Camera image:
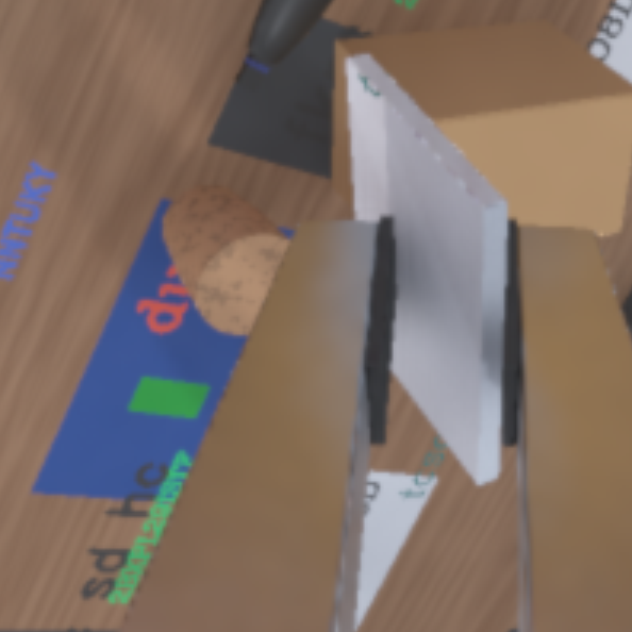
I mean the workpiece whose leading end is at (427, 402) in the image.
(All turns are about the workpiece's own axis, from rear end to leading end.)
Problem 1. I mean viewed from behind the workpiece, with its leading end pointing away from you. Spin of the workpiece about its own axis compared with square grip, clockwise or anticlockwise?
anticlockwise
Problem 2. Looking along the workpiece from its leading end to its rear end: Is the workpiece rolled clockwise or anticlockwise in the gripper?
clockwise
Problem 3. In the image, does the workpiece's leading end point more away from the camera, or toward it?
away
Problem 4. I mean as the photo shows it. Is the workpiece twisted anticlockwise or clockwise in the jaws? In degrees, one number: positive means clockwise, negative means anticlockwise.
-30
